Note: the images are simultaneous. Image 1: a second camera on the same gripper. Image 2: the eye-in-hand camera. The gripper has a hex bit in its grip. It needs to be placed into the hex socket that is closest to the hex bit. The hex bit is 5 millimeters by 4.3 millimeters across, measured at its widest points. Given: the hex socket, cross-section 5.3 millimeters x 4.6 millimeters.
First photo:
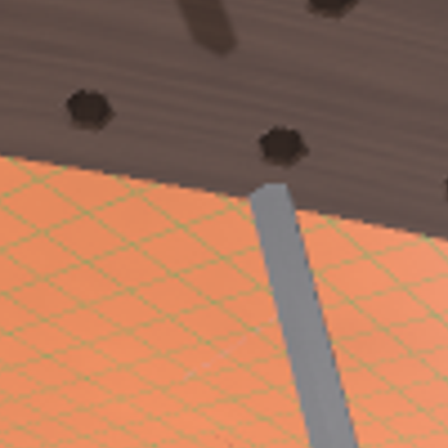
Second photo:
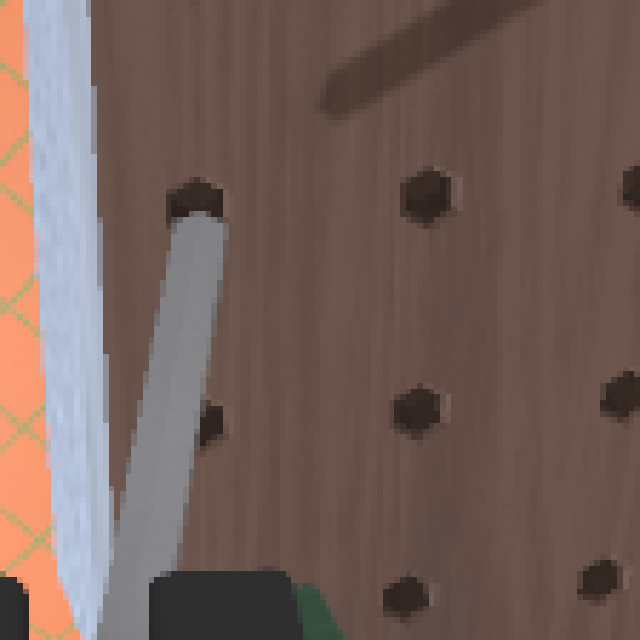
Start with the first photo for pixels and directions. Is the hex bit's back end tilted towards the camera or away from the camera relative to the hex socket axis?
Away
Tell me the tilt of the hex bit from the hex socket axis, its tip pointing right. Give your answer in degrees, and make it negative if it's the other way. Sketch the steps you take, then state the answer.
Tip at [269, 193]
20 mm back along its center line: [311, 356]
If it were straight, that would be at [258, 331]
The difference has a component of 55.1 px right
At about 10.11 px/mm, that's 55.1 / 10.11 = 5.5 mm
Its back end leans asin(5.5 / 20) = 16° that way, so its tip points left
Final answer: -16
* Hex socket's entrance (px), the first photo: [281, 146]
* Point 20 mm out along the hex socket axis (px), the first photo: [272, 273]
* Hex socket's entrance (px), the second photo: [198, 207]
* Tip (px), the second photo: [201, 231]
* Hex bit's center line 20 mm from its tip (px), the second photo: [172, 403]
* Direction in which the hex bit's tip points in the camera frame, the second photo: [0.15, -0.61, 0.78]
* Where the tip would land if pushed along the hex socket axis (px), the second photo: [194, 199]
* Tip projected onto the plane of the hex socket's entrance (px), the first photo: [272, 147]
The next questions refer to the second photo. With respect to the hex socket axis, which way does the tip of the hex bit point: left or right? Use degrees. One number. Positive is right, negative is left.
14
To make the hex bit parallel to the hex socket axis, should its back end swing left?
No
